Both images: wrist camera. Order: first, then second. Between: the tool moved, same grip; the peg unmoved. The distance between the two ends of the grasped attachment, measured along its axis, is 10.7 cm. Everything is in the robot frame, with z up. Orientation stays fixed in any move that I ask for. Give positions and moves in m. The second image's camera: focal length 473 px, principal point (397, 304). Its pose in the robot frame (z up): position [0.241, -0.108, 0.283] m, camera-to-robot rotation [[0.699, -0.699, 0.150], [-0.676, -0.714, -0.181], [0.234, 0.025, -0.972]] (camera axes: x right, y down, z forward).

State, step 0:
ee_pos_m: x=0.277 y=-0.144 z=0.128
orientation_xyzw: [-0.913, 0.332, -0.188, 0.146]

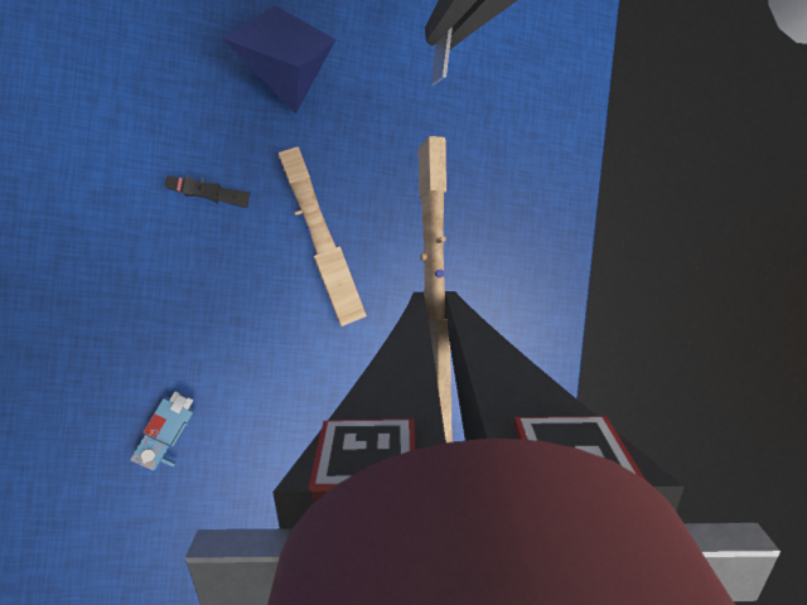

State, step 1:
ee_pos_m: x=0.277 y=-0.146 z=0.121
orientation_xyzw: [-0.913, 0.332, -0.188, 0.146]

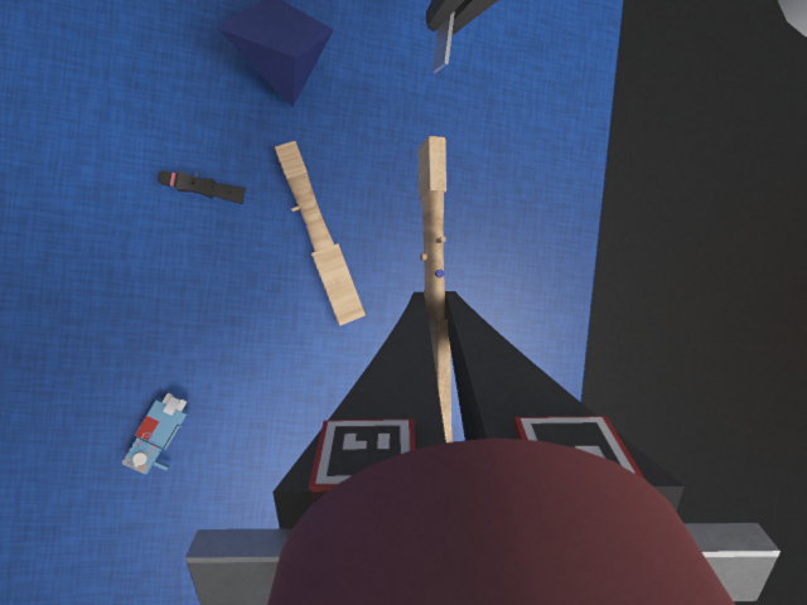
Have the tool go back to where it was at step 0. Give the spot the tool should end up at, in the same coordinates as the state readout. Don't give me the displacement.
x=0.277 y=-0.144 z=0.128
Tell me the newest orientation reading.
[-0.913, 0.332, -0.188, 0.146]
